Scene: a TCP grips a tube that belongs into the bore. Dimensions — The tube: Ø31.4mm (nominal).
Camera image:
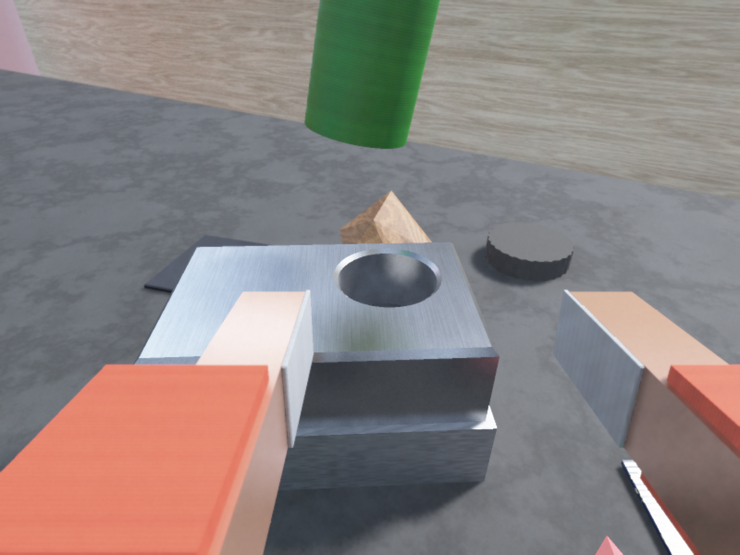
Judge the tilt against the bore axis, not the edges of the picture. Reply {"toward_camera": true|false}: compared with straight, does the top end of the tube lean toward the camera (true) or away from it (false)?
{"toward_camera": false}
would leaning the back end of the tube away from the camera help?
no
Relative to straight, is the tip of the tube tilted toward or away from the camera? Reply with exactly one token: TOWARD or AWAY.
TOWARD
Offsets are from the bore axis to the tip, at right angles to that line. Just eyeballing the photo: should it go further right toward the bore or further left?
It should go further right.
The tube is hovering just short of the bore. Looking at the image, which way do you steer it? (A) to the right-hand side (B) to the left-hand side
A
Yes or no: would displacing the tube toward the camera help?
Yes
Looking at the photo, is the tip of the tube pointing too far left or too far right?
It's pointing too far left.
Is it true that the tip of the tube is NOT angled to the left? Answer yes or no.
no
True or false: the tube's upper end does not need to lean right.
true
